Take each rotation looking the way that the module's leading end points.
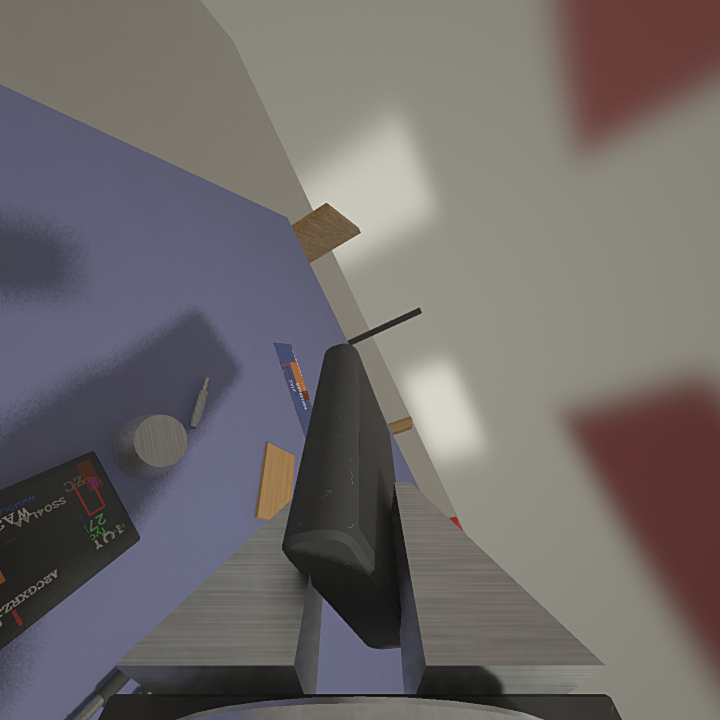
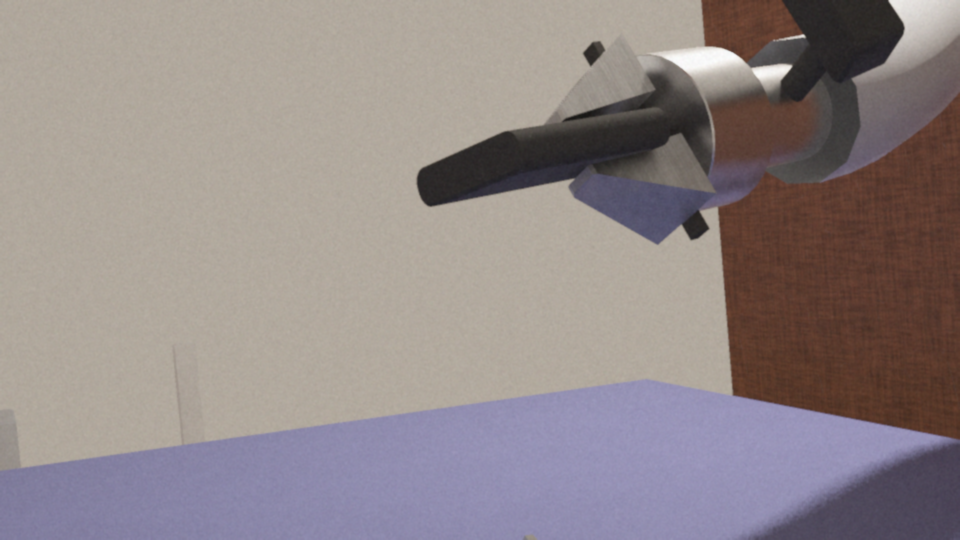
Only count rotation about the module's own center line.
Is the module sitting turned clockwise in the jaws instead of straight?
no

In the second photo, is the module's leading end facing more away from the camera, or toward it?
toward
